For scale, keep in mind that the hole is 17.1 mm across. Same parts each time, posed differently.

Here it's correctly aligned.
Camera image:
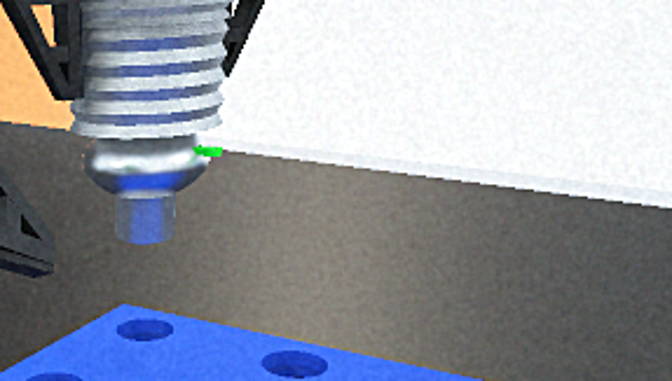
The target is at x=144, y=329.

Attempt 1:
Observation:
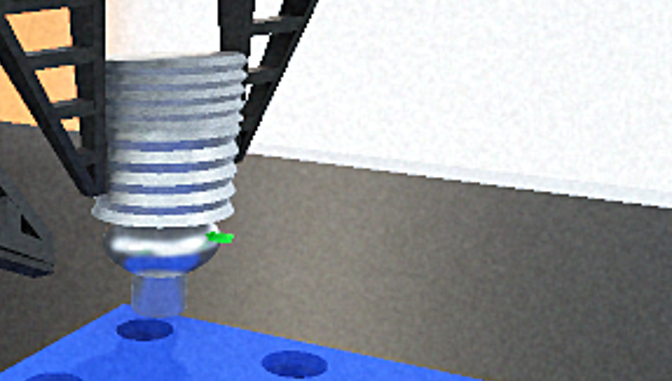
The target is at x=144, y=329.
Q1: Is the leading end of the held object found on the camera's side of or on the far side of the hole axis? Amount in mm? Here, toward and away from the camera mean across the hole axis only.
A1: Far side, 3.6 mm
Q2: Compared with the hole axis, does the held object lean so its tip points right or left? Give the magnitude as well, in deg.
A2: Left, 1°
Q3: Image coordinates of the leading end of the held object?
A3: x=158, y=308
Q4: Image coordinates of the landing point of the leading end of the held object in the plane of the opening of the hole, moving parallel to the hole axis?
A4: x=158, y=324

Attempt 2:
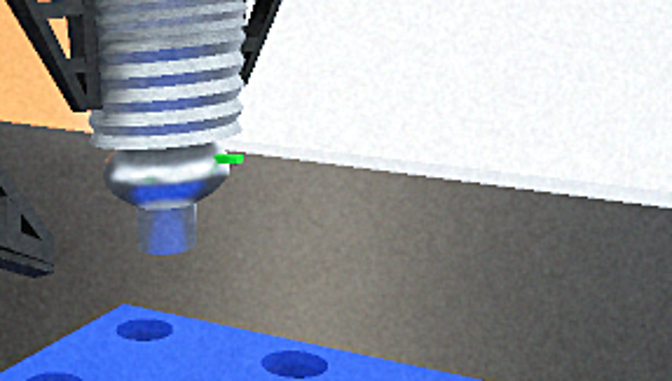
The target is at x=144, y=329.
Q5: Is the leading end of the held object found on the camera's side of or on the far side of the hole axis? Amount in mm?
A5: Camera's side, 2.1 mm
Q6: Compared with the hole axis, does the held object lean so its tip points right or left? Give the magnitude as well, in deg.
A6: Right, 2°
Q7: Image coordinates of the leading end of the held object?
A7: x=167, y=246
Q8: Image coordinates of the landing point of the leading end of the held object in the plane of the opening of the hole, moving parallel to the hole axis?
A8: x=165, y=332

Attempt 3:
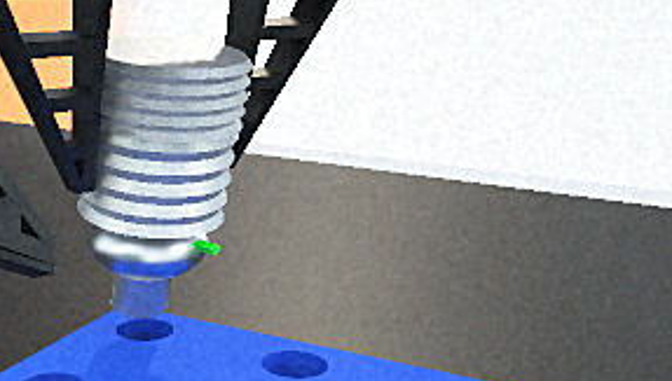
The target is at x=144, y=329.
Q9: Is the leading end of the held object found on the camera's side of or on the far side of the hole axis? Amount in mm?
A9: Camera's side, 1.1 mm
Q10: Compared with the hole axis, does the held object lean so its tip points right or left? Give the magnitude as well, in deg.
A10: Left, 6°
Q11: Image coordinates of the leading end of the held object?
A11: x=138, y=306
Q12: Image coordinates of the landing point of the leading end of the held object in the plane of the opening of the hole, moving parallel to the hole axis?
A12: x=138, y=331

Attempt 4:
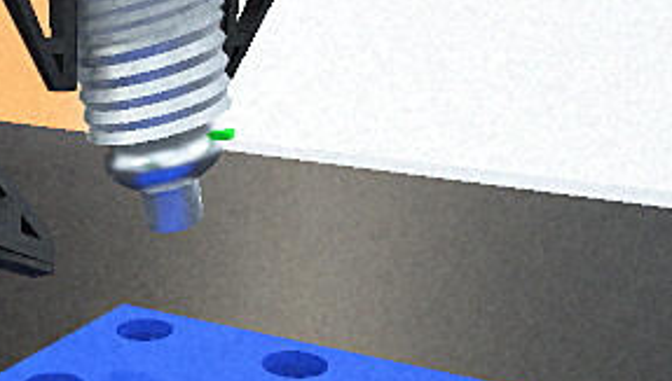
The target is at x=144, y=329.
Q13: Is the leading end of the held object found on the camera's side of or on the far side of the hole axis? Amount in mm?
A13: Far side, 11.2 mm
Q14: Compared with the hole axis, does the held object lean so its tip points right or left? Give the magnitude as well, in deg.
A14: Right, 11°
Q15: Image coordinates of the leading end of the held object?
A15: x=175, y=222
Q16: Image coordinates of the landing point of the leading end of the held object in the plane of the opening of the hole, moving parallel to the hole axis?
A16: x=173, y=315

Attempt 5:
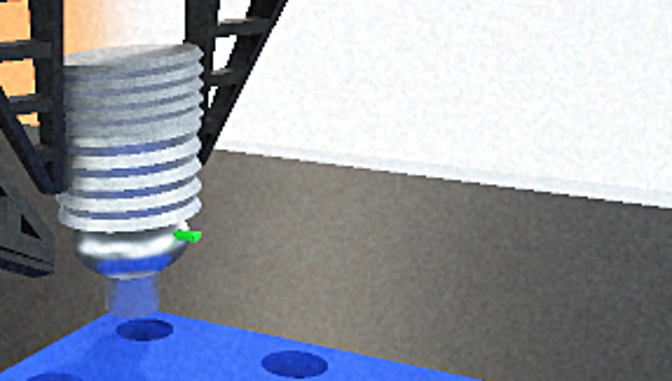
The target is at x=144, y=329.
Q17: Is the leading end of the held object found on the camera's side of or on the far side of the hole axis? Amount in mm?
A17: Far side, 1.3 mm
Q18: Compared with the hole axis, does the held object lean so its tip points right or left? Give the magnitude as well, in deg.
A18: Right, 2°
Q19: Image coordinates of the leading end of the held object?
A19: x=133, y=307
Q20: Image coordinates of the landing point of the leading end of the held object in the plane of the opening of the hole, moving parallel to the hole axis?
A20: x=133, y=328

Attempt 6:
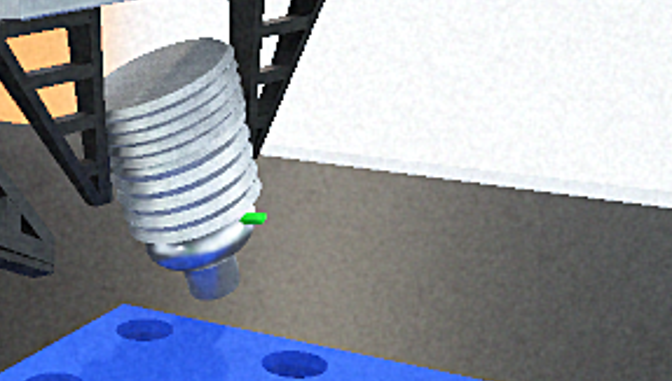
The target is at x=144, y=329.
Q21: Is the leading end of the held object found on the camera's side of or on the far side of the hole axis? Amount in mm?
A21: Far side, 22.5 mm
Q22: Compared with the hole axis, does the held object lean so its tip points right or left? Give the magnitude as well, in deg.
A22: Right, 17°
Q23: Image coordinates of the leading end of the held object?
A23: x=215, y=285
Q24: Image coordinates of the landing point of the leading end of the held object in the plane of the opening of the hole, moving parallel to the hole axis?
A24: x=214, y=302

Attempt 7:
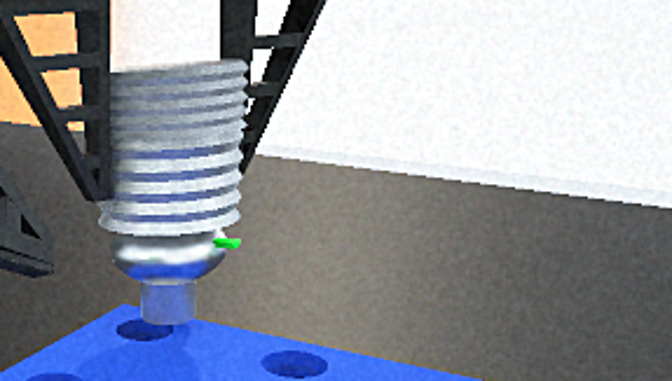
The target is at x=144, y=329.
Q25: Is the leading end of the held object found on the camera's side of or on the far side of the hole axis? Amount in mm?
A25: Far side, 3.4 mm
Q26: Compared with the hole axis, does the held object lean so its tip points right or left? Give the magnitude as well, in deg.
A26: Right, 1°
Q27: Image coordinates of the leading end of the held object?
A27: x=167, y=316
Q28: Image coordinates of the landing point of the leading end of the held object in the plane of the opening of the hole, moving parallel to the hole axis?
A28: x=167, y=324
